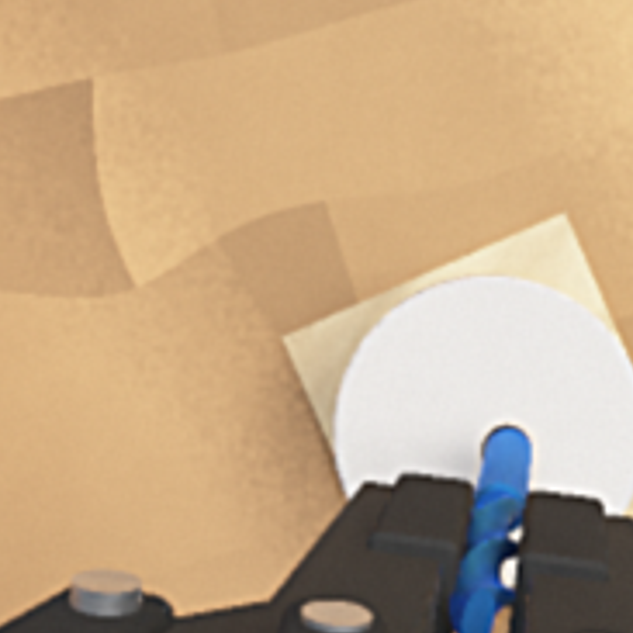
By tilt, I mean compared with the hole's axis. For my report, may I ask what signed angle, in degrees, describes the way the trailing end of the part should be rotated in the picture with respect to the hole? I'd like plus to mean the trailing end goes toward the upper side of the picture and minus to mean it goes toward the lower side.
+6°
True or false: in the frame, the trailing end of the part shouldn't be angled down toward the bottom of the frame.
True
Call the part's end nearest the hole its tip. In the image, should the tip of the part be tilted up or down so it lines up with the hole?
down
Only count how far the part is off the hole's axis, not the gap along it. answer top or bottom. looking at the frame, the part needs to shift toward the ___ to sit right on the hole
bottom
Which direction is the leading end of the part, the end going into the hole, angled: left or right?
right
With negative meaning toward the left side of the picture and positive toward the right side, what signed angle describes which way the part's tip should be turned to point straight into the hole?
-5°
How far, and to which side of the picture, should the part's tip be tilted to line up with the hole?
5° to the left
